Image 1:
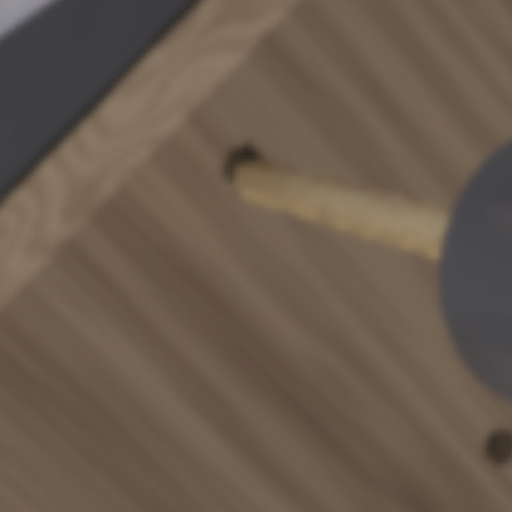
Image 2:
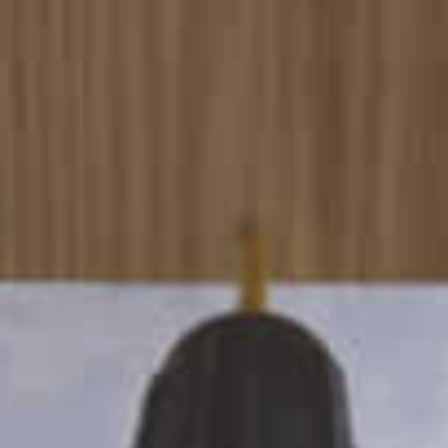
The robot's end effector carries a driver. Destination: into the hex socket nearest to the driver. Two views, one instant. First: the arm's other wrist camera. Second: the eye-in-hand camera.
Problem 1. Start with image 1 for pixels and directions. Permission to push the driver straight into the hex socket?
No. Swing the driver's back end 8 deg away from the camera, pivoting on its tip. Shift the driver 1.0 mm up in the image. Then guide it straight in.
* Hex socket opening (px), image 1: [245, 167]
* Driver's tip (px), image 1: [251, 180]
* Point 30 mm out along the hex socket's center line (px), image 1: [392, 218]
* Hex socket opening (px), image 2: [251, 235]
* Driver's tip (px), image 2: [255, 231]
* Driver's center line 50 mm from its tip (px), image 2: [252, 337]
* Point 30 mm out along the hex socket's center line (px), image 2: [241, 265]
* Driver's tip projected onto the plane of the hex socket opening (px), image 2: [256, 230]
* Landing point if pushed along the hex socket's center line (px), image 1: [245, 177]
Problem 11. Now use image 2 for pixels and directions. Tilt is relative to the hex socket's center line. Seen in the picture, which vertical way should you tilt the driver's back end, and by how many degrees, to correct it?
Up, 7°
